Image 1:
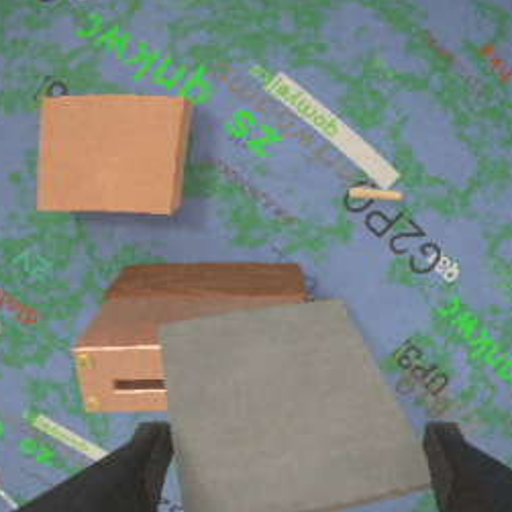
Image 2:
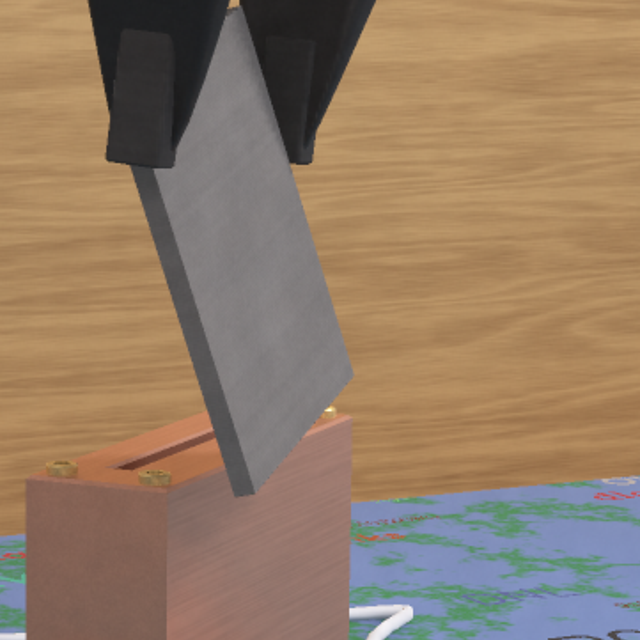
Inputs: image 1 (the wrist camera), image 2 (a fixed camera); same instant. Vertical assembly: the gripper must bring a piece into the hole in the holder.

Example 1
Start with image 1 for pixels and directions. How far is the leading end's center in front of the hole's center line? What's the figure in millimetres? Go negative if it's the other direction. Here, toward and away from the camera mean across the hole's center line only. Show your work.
Image 1: leading end at (250, 314), hole at (193, 385)
Image 2: leading end at (297, 434), hole at (187, 442)
Let g be the gap along the axis, d the offset away from image 1's camera, and s the offset to the right in image 1
s ≈ 18.4 mm
In image 1 it looks -29.2 mm out along the axis: 0.53 g + 0.85 d - 0.07 s = -29.2
In image 2 it looks 1.9 mm out along the axis: 0.98 g + 0.1 d - 0.15 s = 1.9
Solving: g = 8.7 mm, d = -38.2 mm
Answer: 38.2
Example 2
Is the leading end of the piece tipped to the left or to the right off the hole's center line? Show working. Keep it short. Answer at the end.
Leading end at (250, 314)
50 mm back along its center line: (286, 415)
If it were straight, that would be at (249, 385)
The difference has a component of 43.3 px to the right
At about 3.52 px/mm, that's 43.3 / 3.52 = 12.3 mm
Its tail end leans asin(12.3 / 50) = 14° that way, so its leading end points to the left
Answer: Left
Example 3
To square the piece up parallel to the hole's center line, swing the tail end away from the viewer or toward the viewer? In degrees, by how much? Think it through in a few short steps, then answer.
Leading end at (250, 314)
50 mm back along its center line: (286, 415)
If it were straight, that would be at (249, 385)
The difference has a component of 30.0 px away from the viewer
At about 2.99 px/mm, that's 30.0 / 2.99 = 10.0 mm
Its tail end leans asin(10.0 / 50) = 12° that way, so its leading end points toward the viewer
Answer: 12° toward
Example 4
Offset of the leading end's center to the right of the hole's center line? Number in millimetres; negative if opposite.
18.4
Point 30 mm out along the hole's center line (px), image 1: (184, 427)
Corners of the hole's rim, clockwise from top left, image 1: (113, 381), (274, 380), (274, 390), (115, 391)
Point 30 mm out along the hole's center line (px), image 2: (189, 305)
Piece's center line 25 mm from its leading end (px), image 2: (262, 321)
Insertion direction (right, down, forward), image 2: [0.00, 0.99, 0.14]
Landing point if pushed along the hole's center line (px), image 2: (296, 475)
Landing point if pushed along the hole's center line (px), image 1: (250, 306)
